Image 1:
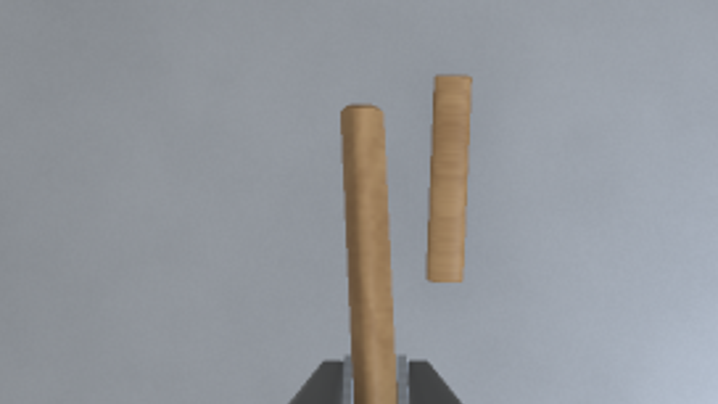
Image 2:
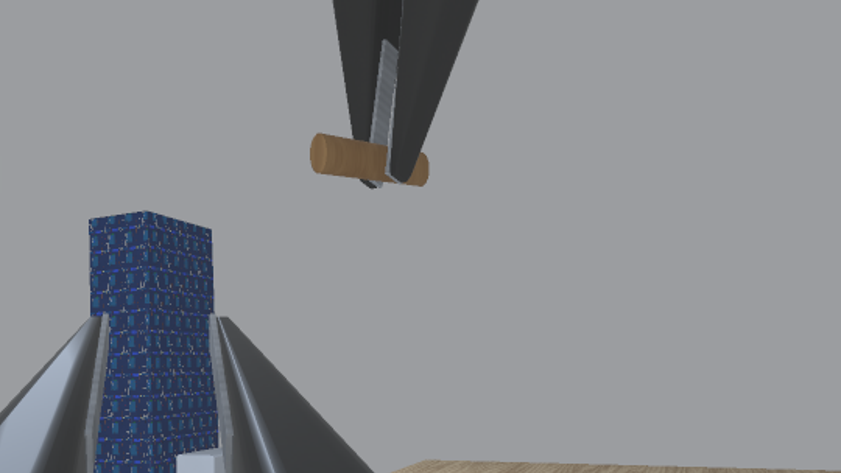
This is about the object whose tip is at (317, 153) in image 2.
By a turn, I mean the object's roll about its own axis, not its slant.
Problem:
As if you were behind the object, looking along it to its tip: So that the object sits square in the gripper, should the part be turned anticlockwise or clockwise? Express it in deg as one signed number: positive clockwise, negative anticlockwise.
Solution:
7
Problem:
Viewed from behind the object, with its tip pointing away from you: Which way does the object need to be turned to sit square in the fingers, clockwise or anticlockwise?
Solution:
Clockwise
